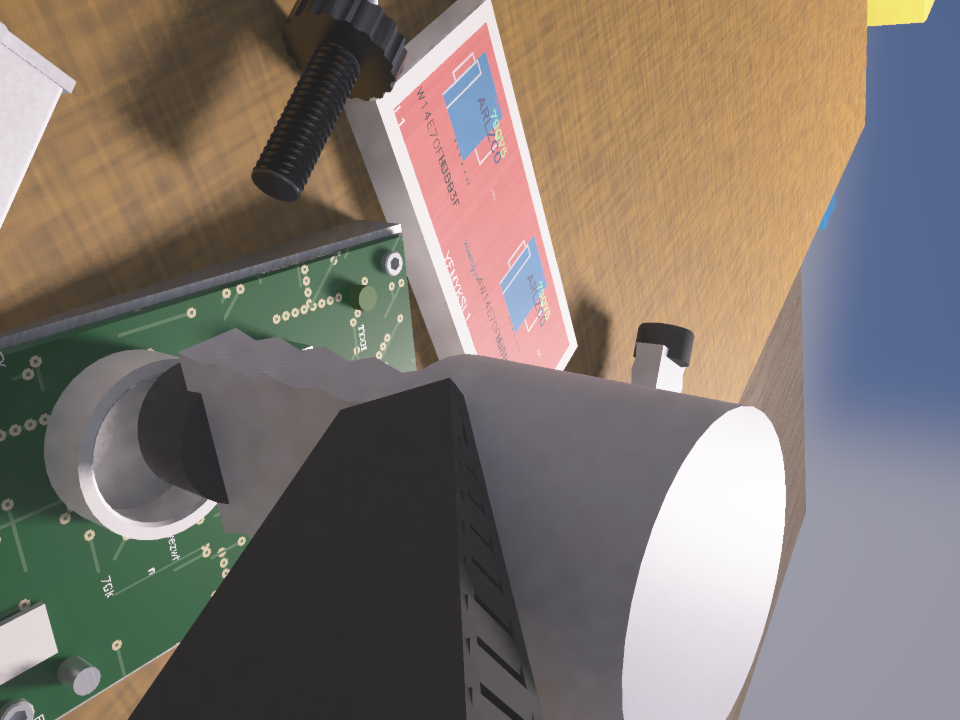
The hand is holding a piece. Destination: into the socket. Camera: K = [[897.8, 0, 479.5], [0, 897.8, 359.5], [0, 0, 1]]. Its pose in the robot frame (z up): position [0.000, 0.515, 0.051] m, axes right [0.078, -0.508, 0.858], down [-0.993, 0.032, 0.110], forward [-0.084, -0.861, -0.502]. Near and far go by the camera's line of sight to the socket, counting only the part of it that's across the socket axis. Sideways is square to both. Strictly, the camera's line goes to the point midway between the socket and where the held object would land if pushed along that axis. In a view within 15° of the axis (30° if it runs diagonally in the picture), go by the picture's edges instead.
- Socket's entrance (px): (167,449)
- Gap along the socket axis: 2.5 mm
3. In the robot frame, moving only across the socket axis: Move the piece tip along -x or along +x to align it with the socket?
-x
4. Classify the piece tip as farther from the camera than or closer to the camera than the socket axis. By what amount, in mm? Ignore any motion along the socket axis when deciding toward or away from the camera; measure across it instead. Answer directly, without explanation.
0.9 mm farther
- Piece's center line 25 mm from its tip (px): (296,453)
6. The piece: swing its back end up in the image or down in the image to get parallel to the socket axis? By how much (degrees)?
0°
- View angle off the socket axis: 36°
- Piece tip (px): (194,420)
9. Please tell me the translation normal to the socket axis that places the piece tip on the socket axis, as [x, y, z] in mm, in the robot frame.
[-5.1, 2.9, -0.6]
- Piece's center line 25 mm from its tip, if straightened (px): (296,453)
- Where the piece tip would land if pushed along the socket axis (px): (185,417)
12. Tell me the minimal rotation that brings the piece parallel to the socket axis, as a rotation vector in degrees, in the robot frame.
[0, 0, 0]
